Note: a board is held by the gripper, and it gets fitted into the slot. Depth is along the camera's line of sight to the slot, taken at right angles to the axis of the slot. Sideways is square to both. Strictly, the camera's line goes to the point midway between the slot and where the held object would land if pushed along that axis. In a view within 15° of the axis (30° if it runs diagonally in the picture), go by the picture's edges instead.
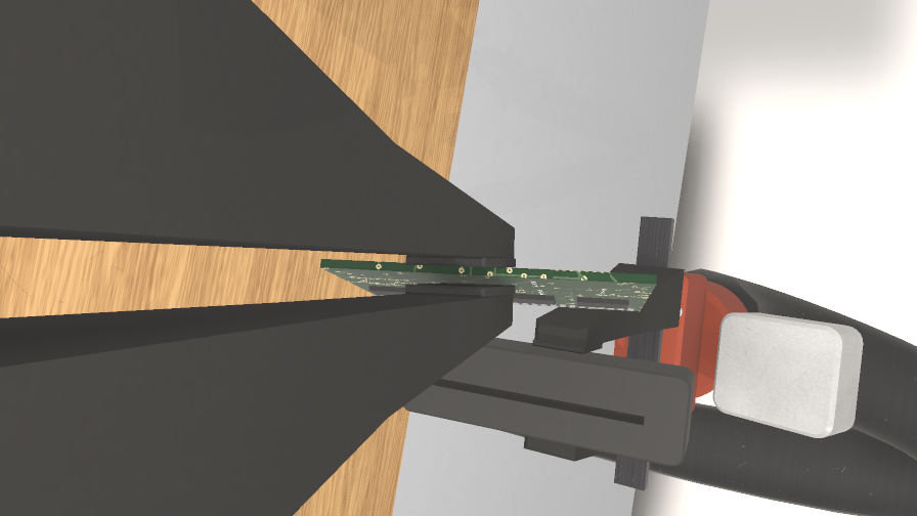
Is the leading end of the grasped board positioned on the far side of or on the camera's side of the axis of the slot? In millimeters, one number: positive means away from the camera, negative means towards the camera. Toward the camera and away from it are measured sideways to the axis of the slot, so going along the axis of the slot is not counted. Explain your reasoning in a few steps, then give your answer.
Leading end at (503,300), slot at (521,397)
Gap along the axis ≈ 16.8 mm
Pushed straight in, it lands at (525,297)
Its miss has a component of 39.8 px towards the camera
Scale that way ≈ 3.89 px/mm
Offset = 39.8 / 3.89 = 10.2 mm
=> -10.2
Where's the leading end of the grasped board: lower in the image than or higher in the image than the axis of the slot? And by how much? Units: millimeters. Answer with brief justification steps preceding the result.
Leading end at (503,300), slot at (521,397)
Gap along the axis ≈ 16.8 mm
Pushed straight in, it lands at (525,297)
Its miss has a component of 92.8 px up in the image
Scale that way ≈ 4.15 px/mm
Offset = 92.8 / 4.15 = 22.4 mm
=> 22.4 mm higher
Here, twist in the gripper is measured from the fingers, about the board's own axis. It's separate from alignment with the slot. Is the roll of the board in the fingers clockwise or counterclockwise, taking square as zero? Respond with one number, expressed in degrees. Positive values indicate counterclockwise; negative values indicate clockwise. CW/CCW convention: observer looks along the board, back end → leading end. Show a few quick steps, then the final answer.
Across its leading end, its midline runs from (381,293) to (635,307)
Square in the fingers, that would run from (381,295) to (635,304)
So it's rolled about 1° clockwise
=> -1
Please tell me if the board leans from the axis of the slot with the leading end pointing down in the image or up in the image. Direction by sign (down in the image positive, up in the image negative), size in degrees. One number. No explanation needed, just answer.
+6
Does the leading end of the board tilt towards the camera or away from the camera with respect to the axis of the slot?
away
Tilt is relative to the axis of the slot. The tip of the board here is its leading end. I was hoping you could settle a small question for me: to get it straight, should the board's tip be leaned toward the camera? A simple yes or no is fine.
Yes
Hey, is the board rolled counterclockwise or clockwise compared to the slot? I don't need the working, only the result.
counterclockwise
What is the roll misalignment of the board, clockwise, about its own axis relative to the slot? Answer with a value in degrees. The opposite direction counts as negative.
-4
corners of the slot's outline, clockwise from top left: (416,374), (642,416), (641,424), (416,381)
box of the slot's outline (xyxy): [416, 374, 642, 424]
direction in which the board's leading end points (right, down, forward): [0.19, 0.21, 0.96]
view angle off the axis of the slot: 20°
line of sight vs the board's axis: 11°
